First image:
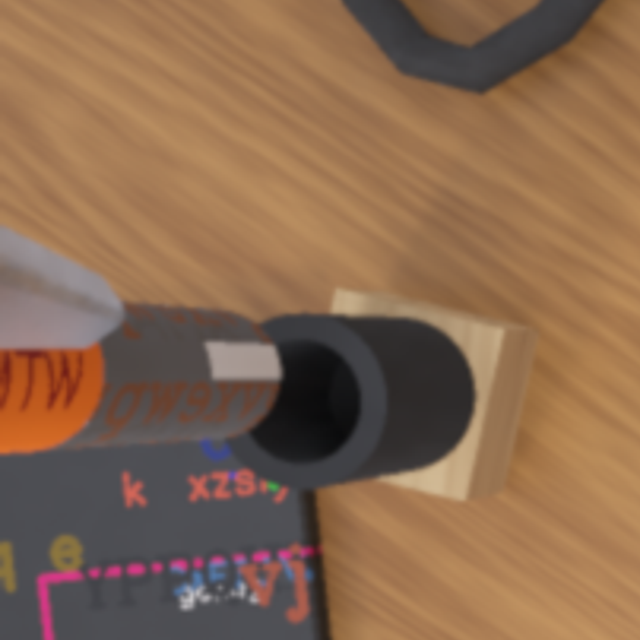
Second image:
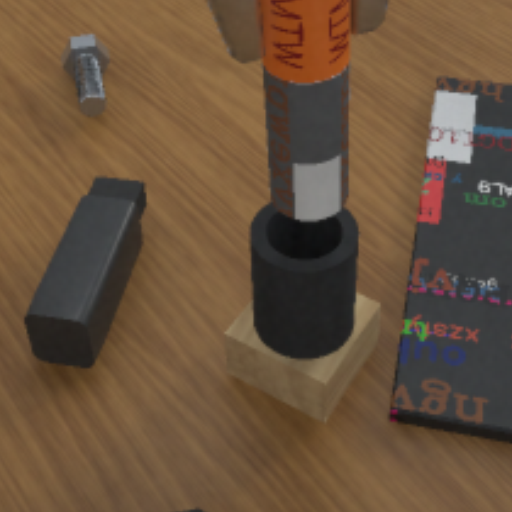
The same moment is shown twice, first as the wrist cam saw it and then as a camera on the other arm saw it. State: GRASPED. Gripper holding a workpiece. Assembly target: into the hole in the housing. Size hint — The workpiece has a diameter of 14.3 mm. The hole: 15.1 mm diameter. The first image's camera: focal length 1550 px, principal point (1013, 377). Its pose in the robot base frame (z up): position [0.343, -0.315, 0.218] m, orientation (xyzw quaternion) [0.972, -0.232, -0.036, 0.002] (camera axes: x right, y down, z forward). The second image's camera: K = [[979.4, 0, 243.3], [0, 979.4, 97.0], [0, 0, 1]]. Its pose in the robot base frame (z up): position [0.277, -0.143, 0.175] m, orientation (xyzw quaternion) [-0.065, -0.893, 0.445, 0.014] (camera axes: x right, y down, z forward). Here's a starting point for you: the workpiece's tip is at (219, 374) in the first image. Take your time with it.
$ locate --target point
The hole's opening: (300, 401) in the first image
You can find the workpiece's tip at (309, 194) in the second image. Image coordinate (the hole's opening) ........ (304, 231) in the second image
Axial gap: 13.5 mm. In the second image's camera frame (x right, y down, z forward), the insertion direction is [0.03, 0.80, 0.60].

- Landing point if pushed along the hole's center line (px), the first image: (284, 372)
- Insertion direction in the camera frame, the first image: [0.07, -0.02, 1.00]
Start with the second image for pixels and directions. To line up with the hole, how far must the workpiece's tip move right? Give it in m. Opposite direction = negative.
-0.0009
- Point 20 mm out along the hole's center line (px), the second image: (304, 153)
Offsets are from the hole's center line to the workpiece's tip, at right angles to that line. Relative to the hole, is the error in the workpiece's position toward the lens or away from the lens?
Toward the lens
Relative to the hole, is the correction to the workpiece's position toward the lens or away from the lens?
Away from the lens
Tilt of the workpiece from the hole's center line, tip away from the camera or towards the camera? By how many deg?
1° away
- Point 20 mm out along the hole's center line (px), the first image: (201, 408)
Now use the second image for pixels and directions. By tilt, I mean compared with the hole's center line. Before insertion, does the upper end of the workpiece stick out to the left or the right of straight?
left
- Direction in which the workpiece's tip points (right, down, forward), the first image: [0.05, 0.00, 1.00]
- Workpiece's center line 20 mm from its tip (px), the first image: (104, 373)
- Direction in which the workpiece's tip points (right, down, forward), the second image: [0.06, 0.79, 0.62]
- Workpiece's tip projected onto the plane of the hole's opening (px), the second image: (308, 246)
